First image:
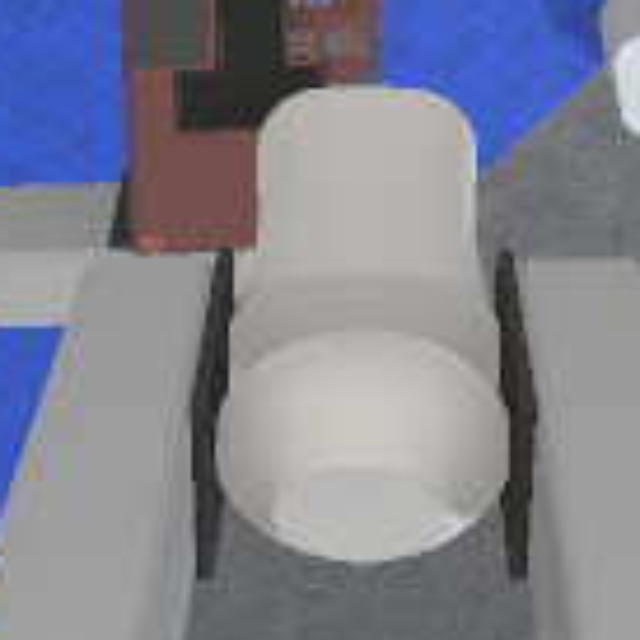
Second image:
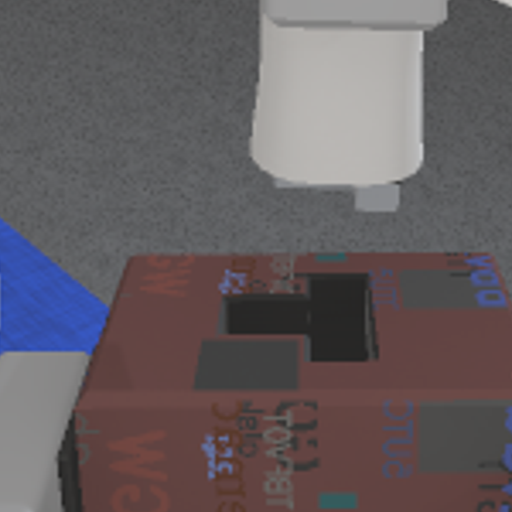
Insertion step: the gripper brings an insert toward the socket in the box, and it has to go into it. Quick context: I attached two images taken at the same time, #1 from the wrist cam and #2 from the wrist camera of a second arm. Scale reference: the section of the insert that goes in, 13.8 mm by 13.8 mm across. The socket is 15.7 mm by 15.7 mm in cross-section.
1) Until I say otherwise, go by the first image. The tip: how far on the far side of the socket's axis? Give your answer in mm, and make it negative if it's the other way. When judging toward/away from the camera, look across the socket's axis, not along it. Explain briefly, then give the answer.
The first image: tip at (367, 141), socket at (251, 60)
The second image: tip at (333, 178), socket at (296, 313)
Let g be the gap along the axis, d the offset away from the first image's camera, and s the offset to the right in the first image
s ≈ 10.9 mm
In the first image it looks 8.7 mm out along the axis: 0.45 g + 0.89 d - 0.08 s = 8.7
In the second image it looks 15.0 mm out along the axis: 0.84 g + 0.05 d + 0.54 s = 15.0
Solving: g = 10.5 mm, d = 5.4 mm
Answer: 5.4

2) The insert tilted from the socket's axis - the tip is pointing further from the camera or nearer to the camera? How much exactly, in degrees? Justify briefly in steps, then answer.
If it were straight, the insert would be seen about 31° from end-on
It's seen about 33° from end-on
Its back end leans 33 - 31 = 2° further from the camera, so its tip points nearer to the camera
Answer: Nearer, 2°

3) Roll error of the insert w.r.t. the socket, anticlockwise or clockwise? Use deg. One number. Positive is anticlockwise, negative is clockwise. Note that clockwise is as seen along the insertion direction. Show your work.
Across its tip, its midline runs from (302, 141) to (431, 142)
Matched to the socket, that would run from (302, 141) to (431, 142)
So it's rolled about 0°
Answer: 0

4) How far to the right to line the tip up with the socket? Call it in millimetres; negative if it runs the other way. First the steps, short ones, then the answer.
Tip at (367, 141), socket at (251, 60)
Gap along the axis ≈ 10.5 mm
Pushed straight in, it lands at (357, 92)
Its miss has a component of 101.0 px to the right
Scale that way ≈ 9.23 px/mm
Offset = 101.0 / 9.23 = 10.9 mm
Answer: -10.9

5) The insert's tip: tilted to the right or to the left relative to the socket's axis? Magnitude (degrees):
Right, 6°

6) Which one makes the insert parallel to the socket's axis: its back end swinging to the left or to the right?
Right

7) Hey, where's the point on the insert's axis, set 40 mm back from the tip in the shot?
(363, 450)

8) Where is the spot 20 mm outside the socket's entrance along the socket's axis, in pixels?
(255, 158)

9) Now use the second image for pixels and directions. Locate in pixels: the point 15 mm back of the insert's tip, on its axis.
(339, 61)

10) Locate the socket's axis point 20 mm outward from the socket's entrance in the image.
(294, 142)

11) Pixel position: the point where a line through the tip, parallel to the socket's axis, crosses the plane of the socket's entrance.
(333, 259)

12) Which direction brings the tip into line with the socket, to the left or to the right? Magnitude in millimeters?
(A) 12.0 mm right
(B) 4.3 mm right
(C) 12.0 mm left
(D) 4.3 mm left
D

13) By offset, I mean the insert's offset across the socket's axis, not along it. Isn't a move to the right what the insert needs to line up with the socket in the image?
No
